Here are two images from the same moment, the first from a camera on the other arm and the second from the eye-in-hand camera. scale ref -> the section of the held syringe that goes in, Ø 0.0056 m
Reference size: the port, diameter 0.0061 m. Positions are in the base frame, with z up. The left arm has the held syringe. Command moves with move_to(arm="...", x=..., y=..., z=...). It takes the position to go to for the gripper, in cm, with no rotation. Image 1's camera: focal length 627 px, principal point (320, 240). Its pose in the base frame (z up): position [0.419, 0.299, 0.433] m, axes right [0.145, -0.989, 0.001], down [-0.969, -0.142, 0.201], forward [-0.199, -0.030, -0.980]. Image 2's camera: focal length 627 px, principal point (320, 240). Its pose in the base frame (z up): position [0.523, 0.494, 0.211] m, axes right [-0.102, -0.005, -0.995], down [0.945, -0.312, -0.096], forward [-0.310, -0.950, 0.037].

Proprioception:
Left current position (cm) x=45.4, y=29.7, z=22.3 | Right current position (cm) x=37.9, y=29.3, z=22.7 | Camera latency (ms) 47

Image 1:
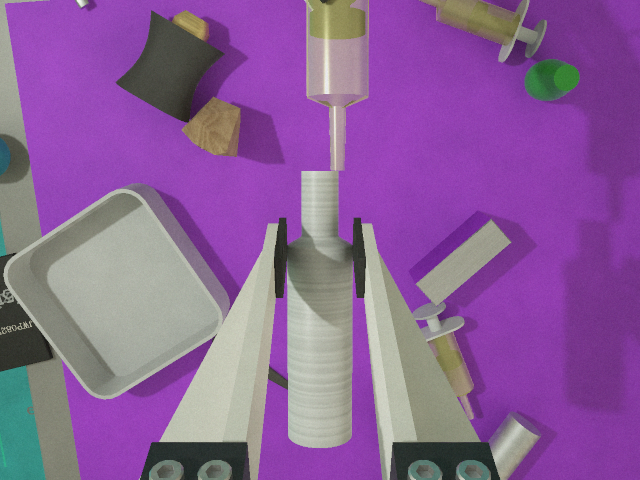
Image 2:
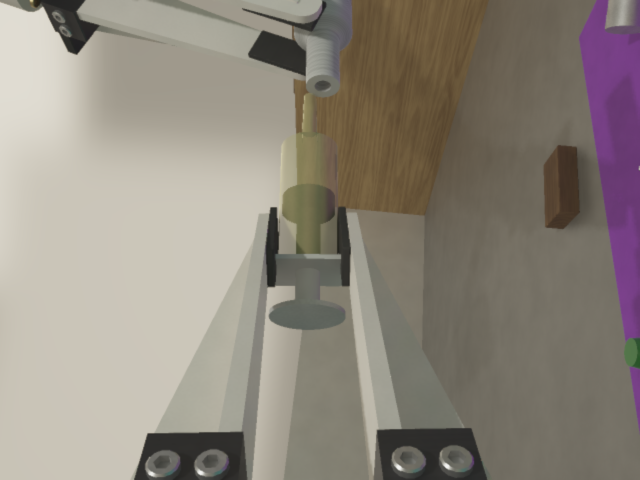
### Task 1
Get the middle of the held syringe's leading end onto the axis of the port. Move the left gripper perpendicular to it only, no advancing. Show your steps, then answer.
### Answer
Now at x=45.4, y=29.7, z=22.3
Move by x=-0.1, y=0.6, z=-0.5
x: 45.4 - 0.1 = 45.3
y: 29.7 + 0.6 = 30.3
z: 22.3 - 0.5 = 21.8
Final answer: move_to(arm="left", x=45.3, y=30.3, z=21.8)
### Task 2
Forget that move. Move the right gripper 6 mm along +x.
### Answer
move_to(arm="right", x=38.5, y=29.3, z=22.7)
